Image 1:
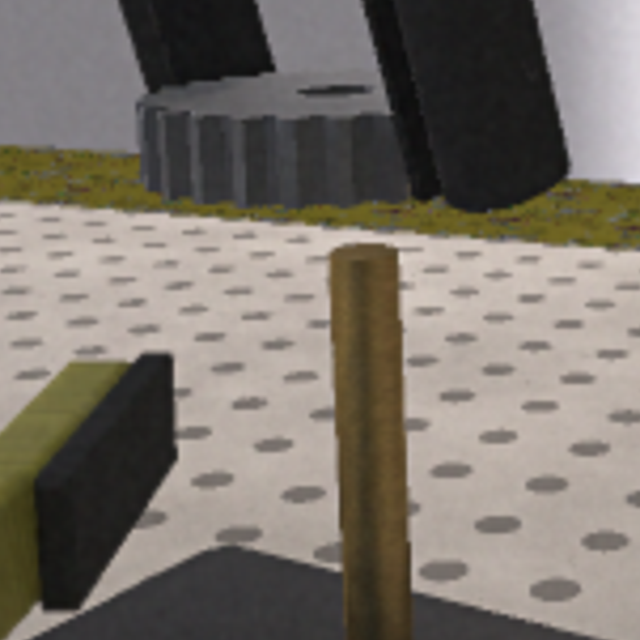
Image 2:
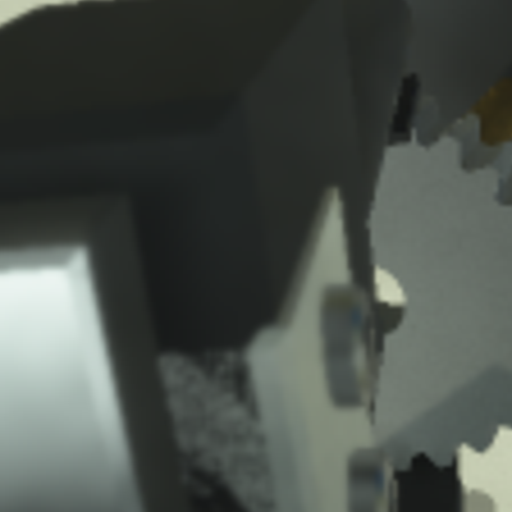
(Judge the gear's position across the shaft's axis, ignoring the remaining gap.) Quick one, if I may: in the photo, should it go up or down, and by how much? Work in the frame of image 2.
Up, 5 mm
